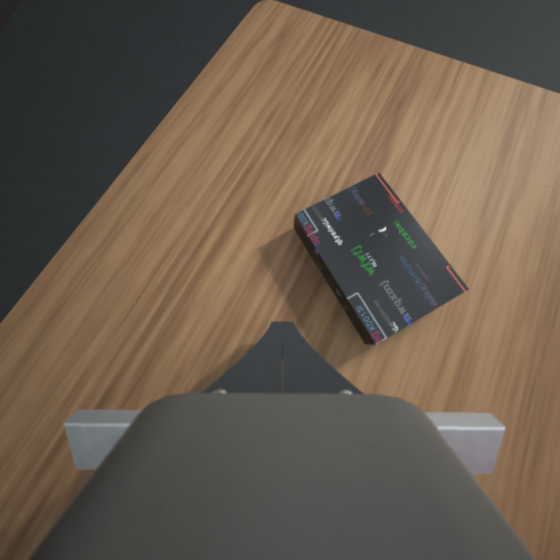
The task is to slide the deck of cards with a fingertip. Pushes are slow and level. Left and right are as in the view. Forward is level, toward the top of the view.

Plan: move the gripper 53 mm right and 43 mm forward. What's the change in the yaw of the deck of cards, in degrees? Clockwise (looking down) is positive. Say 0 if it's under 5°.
0

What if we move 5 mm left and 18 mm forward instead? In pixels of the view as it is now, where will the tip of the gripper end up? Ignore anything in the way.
(273, 302)
